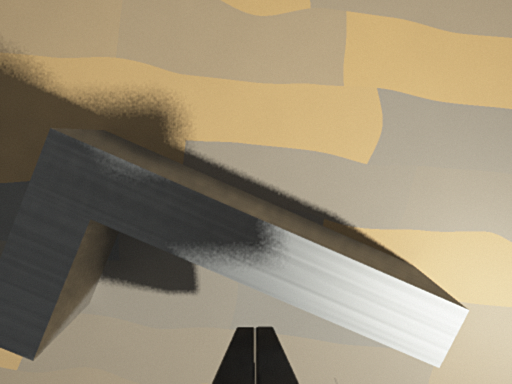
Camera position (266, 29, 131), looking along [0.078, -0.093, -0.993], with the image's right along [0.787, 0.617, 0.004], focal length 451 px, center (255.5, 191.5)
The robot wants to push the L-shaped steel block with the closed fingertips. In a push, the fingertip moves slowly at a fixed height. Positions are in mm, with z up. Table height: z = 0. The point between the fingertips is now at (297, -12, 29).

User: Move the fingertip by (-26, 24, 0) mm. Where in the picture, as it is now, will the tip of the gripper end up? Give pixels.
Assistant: (230, 210)

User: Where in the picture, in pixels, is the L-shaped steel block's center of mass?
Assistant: (202, 240)

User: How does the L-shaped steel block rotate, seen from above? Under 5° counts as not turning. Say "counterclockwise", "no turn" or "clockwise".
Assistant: counterclockwise

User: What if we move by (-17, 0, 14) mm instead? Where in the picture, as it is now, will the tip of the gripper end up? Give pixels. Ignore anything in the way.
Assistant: (190, 337)
